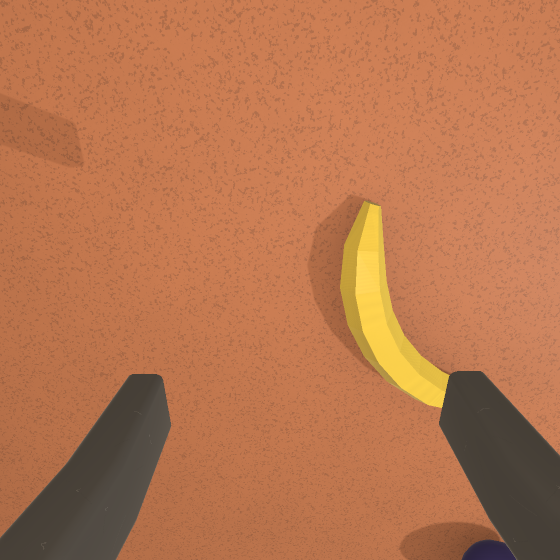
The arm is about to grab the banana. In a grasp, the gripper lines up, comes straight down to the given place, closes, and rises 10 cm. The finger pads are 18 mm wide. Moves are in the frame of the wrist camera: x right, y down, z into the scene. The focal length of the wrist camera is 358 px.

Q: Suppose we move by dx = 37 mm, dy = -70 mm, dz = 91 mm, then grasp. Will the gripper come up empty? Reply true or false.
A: true

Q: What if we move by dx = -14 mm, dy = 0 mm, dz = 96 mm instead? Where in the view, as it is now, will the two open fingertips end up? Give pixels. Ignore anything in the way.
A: (198, 339) and (332, 338)

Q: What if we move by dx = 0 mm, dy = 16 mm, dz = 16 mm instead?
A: (185, 438) and (420, 436)

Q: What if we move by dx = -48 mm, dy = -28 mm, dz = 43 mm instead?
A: (76, 289) and (263, 287)

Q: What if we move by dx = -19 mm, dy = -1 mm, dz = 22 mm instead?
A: (128, 377) and (351, 375)

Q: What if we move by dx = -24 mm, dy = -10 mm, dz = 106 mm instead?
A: (184, 318) and (311, 317)

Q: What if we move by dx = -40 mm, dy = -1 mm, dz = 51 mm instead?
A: (108, 355) and (284, 353)
